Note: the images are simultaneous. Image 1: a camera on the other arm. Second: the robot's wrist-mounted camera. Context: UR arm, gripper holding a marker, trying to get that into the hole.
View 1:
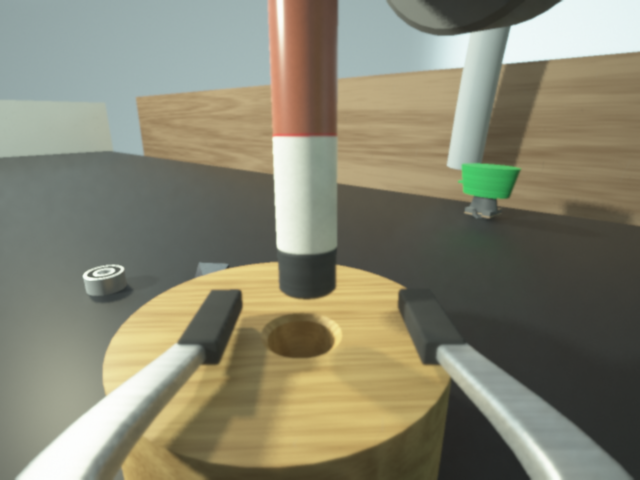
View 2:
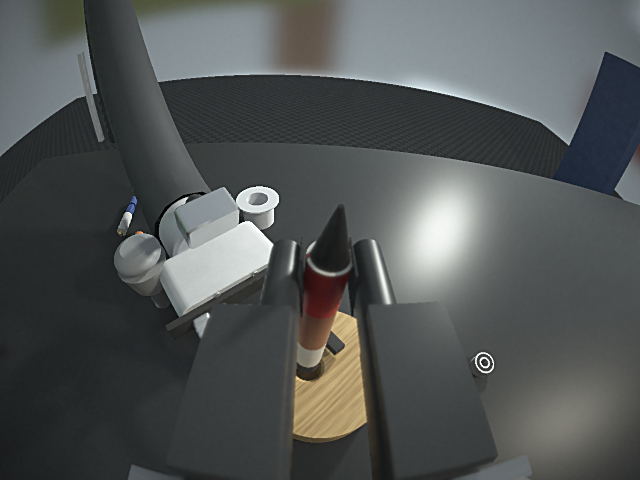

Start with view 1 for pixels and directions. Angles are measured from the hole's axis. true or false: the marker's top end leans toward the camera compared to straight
false
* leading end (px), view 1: x=307, y=289
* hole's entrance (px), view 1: x=301, y=333
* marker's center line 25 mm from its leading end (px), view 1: x=306, y=203
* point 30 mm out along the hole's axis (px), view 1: x=300, y=238
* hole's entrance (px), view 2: x=307, y=366
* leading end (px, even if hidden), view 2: x=306, y=361
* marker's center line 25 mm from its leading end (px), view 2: x=309, y=348
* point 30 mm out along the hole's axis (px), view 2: x=309, y=350
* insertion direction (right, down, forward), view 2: [-0.07, 0.70, 0.71]
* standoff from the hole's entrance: 14 mm
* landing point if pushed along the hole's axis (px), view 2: x=305, y=368
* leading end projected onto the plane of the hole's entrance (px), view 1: x=308, y=332
